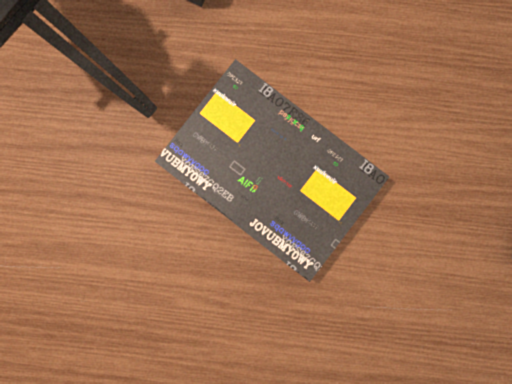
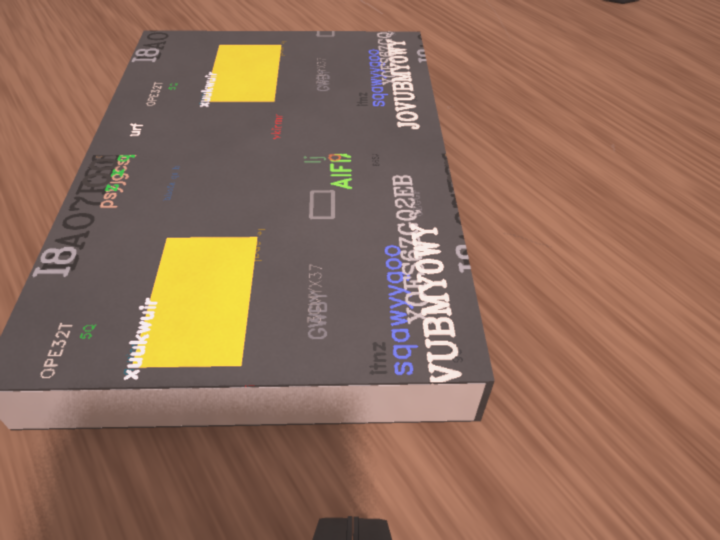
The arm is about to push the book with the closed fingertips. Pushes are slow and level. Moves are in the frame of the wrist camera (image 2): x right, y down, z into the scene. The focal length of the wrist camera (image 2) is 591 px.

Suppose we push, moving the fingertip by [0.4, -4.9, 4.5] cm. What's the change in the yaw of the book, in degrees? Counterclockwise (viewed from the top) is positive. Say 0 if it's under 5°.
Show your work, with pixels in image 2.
The push goes from [352, 527] to [369, 290].
In image 2, it goes mostly up.
The center of mass is at [270, 177]. Projected to the push's height, it's at [269, 165].
The push's line passes right of the center of mass.
Pushing up, right of the center of mass, turns it counterclockwise.
Answer: 7

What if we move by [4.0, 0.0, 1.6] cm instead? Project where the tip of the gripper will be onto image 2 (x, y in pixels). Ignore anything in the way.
[518, 497]

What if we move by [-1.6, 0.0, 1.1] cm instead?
[283, 507]

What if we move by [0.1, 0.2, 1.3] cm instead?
[359, 510]

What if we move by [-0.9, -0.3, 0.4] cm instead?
[311, 506]
